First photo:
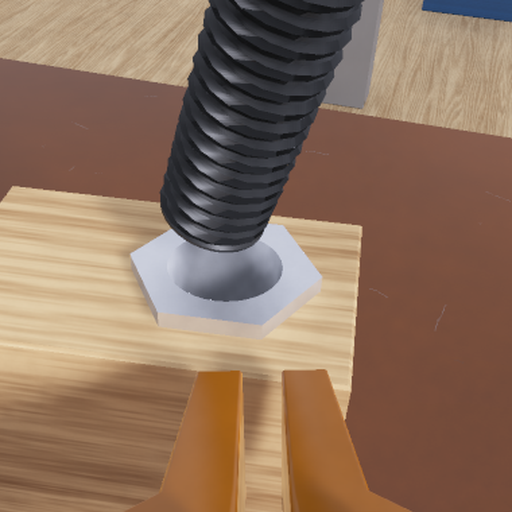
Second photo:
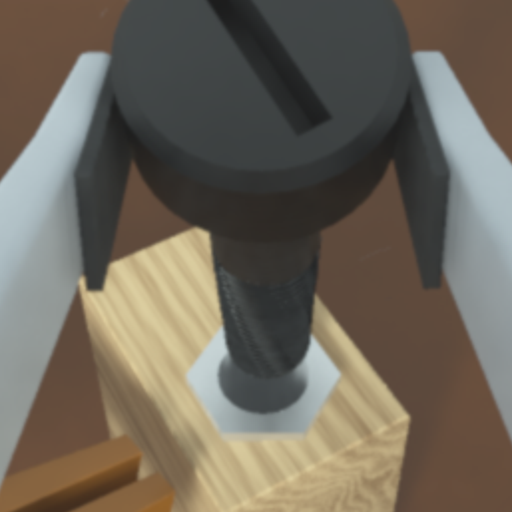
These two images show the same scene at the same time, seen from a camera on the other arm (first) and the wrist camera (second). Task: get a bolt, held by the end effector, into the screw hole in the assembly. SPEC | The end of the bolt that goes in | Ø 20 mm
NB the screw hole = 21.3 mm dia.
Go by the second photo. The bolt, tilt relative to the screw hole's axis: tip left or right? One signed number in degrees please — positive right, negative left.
0

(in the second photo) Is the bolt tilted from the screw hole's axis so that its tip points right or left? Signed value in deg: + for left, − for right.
0

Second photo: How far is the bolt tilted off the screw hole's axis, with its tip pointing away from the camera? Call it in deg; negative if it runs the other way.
+19

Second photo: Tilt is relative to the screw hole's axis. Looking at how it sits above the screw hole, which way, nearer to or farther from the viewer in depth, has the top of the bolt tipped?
Toward the viewer

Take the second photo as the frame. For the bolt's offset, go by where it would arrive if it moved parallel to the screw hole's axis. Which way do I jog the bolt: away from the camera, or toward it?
toward

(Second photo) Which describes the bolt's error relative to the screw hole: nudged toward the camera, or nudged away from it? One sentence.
It's nudged away from the camera.

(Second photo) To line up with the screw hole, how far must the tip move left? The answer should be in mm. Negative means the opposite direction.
+1

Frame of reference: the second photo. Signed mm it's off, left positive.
-1 mm
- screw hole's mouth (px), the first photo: [225, 265]
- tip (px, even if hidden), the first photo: [212, 213]
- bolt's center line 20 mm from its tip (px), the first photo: [244, 120]
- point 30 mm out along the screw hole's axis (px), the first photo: [228, 102]
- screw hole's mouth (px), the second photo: [263, 374]
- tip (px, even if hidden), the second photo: [267, 338]
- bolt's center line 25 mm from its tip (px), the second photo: [267, 304]
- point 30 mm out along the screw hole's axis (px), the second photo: [262, 295]
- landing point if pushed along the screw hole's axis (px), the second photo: [268, 360]
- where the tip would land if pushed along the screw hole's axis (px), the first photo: [212, 254]
